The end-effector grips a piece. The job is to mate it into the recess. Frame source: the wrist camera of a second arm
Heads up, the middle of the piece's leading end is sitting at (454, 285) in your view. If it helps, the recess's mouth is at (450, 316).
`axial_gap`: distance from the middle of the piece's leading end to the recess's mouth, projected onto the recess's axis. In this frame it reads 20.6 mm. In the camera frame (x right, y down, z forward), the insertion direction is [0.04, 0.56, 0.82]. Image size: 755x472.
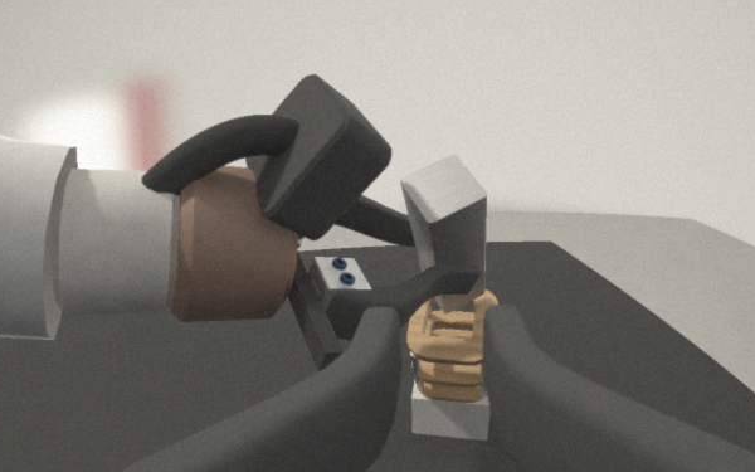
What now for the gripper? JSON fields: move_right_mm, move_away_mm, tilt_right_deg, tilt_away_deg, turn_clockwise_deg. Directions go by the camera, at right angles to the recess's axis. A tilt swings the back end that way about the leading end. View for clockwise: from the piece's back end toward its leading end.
{"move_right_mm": -3.0, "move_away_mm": -6.6, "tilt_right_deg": 2, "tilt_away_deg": 13, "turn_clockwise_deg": 36}

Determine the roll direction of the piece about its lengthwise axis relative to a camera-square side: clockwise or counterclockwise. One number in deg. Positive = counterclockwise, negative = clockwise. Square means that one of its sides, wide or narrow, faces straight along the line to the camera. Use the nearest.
24

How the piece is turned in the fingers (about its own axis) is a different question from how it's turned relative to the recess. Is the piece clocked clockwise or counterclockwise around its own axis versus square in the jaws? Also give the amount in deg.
1 degree clockwise
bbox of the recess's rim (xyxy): [423, 296, 476, 338]
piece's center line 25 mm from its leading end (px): (451, 264)
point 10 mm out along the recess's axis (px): (449, 306)
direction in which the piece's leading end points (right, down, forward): [0.07, 0.36, 0.93]
